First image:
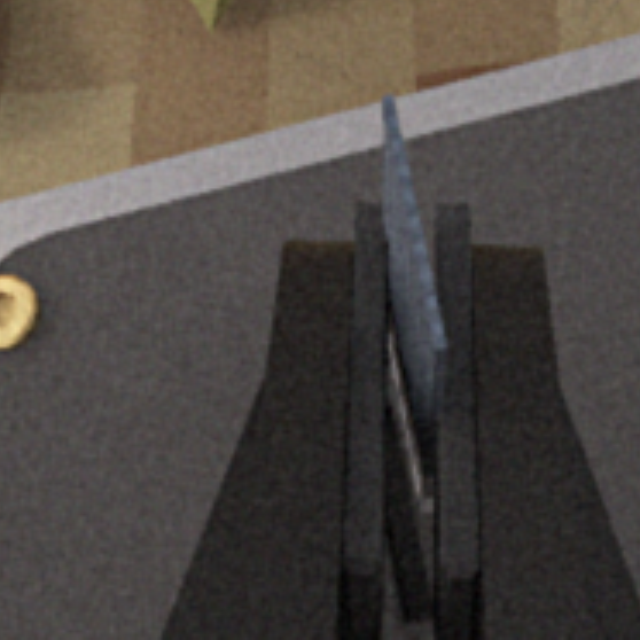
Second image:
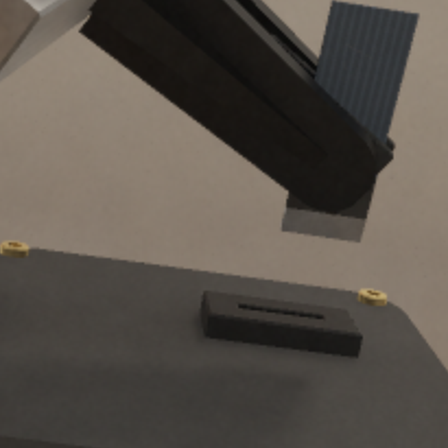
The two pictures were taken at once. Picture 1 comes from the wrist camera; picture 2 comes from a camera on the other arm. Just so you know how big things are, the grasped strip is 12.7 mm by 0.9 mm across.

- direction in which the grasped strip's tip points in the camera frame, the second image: [-0.14, 0.88, 0.45]
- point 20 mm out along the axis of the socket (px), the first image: [343, 456]
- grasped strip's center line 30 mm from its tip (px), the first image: [412, 258]
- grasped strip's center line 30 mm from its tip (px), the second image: [365, 49]
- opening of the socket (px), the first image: [396, 511]
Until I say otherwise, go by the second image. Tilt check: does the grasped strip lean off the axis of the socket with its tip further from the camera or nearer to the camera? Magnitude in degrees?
further, 10°
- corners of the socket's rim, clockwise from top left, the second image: [238, 303], [321, 314], [324, 319], [239, 307]
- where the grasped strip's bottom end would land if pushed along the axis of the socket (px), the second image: [303, 321]
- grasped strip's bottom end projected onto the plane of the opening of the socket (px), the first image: [440, 450]
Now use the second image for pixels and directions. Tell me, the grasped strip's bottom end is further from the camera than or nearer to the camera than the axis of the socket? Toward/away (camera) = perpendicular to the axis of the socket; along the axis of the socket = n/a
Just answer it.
nearer
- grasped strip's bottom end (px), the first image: [408, 407]
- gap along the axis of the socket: 14.3 mm
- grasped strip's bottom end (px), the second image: [320, 235]
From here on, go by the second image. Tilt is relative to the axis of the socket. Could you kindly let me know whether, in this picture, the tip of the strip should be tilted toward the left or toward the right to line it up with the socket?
The tip should be tilted toward the right.
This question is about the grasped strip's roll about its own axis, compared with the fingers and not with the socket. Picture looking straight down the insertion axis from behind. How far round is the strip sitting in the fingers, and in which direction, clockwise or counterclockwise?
12° counterclockwise
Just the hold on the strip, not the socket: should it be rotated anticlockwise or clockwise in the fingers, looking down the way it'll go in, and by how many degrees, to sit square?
Clockwise, 12°
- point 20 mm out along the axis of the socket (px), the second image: [303, 192]
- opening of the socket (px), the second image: [281, 311]
